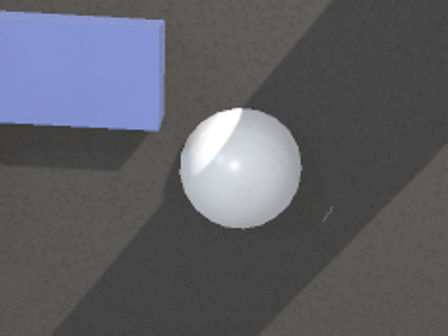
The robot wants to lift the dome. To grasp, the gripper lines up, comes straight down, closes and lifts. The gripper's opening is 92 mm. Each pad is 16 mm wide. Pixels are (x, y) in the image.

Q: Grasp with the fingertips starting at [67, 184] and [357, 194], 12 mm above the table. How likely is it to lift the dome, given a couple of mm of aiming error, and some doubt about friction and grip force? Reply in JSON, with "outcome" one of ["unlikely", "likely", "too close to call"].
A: {"outcome": "too close to call"}
